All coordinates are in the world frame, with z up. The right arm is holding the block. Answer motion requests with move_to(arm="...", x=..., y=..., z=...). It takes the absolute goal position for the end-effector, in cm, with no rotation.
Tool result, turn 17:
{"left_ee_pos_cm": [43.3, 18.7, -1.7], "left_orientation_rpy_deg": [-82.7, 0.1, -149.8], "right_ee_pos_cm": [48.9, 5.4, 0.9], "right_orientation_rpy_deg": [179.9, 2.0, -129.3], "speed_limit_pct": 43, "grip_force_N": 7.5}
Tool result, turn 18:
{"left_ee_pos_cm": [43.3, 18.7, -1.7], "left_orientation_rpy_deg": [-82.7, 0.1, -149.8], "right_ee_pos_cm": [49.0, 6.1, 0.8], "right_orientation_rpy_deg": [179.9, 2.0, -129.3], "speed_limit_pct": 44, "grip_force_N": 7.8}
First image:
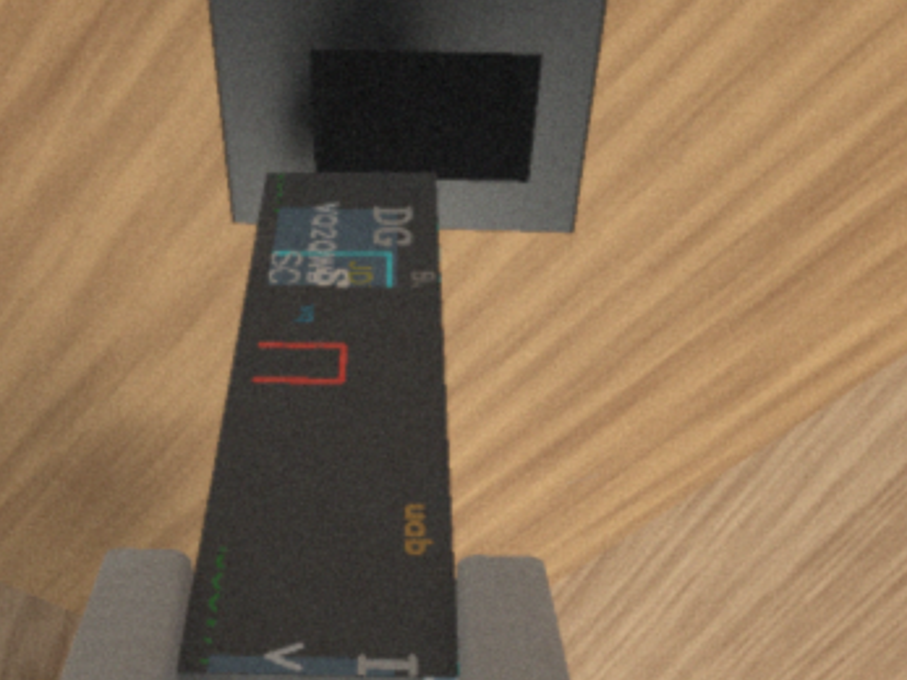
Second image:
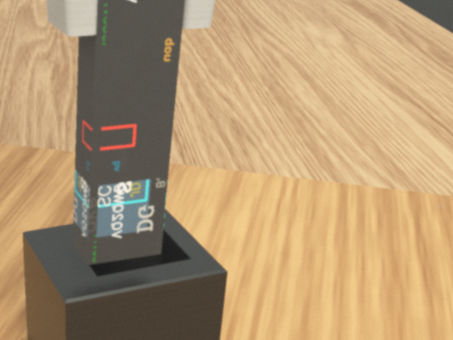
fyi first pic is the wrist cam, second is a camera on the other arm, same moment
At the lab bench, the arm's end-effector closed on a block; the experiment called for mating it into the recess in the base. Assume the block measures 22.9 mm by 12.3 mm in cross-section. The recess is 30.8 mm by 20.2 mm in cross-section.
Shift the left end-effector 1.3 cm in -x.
move_to(arm="left", x=42.0, y=18.7, z=-1.7)
